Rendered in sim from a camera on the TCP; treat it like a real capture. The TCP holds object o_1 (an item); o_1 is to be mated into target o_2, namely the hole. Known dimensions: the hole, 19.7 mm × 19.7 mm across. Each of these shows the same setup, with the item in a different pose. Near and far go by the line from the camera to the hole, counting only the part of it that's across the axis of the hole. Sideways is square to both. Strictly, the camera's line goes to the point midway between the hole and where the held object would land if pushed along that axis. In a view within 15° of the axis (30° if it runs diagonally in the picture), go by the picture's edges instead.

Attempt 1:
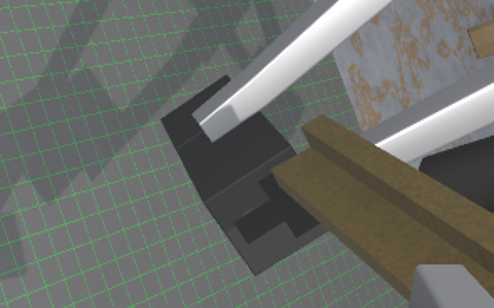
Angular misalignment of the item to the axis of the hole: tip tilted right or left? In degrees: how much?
3.8 deg left

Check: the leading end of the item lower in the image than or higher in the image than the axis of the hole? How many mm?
15.8 mm higher

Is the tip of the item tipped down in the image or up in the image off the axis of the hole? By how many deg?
3.0 deg down

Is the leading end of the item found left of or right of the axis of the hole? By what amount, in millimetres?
5.5 mm right
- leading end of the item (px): [304, 160]
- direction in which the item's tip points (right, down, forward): [-0.08, -0.31, 0.95]

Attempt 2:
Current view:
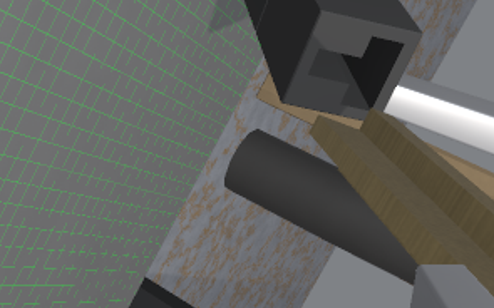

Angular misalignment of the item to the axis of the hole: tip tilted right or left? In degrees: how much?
8.3 deg left

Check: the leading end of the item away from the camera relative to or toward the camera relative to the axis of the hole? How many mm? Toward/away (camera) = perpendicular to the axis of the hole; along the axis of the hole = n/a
8.8 mm away

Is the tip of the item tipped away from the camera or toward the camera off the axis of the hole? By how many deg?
9.4 deg away

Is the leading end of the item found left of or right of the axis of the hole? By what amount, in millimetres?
8.0 mm left
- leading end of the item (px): [344, 134]
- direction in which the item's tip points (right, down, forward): [0.02, -0.38, 0.93]

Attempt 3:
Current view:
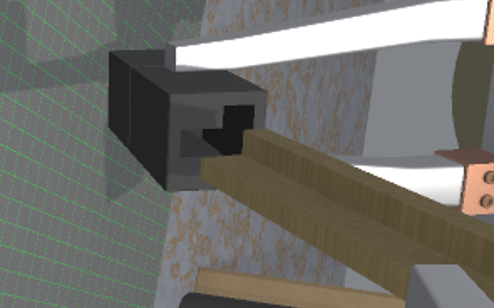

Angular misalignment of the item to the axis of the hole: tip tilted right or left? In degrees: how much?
10.2 deg left

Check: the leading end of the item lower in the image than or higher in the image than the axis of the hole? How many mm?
1.5 mm lower

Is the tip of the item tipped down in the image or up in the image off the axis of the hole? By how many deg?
0.4 deg up

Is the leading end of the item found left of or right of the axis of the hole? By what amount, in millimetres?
1.7 mm left
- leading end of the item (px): [231, 164]
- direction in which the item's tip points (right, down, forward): [-0.30, -0.29, 0.91]

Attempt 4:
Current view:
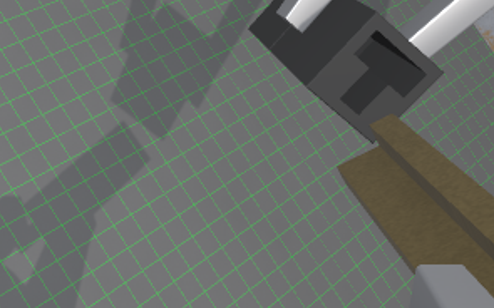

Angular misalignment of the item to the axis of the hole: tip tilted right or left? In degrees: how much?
5.0 deg right

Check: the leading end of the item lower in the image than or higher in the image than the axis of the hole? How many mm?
13.0 mm lower

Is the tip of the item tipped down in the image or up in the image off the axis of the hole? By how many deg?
4.0 deg down

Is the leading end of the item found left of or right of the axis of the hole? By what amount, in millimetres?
7.8 mm left
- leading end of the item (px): [373, 158]
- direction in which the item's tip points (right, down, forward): [0.10, -0.31, 0.95]

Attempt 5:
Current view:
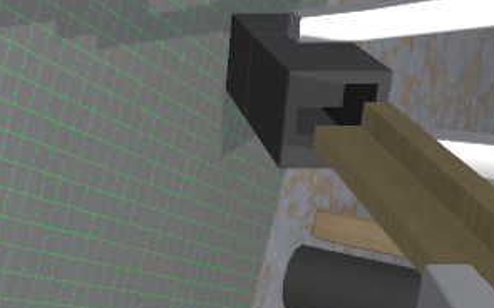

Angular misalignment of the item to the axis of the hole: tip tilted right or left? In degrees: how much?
0.0 deg

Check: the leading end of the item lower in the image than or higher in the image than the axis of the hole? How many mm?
0.0 mm

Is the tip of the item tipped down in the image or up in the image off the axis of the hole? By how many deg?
0.0 deg

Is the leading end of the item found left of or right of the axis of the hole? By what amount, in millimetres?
0.0 mm
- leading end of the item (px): [348, 134]
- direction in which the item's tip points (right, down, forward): [0.02, -0.38, 0.93]

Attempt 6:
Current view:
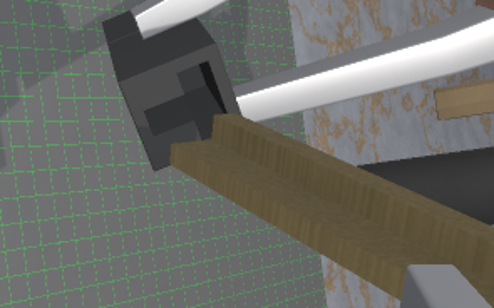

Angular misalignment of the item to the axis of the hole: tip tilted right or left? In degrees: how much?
21.2 deg left

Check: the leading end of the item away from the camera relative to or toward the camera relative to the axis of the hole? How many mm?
5.3 mm away
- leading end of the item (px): [200, 150]
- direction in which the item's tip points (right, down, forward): [-0.38, -0.33, 0.86]

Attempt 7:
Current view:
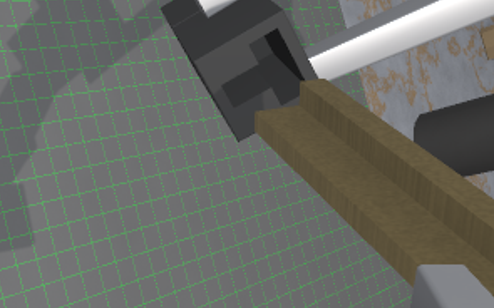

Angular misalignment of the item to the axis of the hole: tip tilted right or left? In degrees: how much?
9.6 deg left

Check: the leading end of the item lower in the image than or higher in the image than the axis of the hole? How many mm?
3.5 mm lower

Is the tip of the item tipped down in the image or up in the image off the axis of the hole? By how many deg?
3.4 deg up

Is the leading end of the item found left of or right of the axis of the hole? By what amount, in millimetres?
2.2 mm right
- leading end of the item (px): [288, 115]
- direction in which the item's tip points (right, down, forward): [-0.15, -0.43, 0.89]

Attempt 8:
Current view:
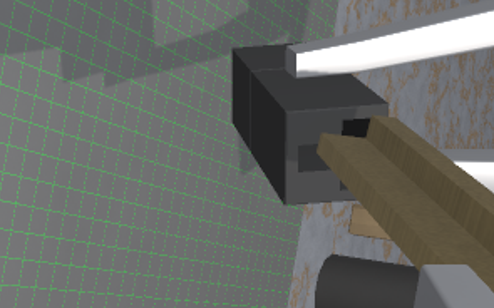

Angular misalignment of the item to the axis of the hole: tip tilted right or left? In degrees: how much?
0.6 deg right

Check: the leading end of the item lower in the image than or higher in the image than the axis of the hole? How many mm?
6.6 mm higher

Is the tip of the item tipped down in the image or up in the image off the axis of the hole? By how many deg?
1.1 deg down

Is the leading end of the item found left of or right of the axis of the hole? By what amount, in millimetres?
0.0 mm
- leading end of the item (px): [352, 146]
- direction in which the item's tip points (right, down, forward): [0.03, -0.35, 0.94]
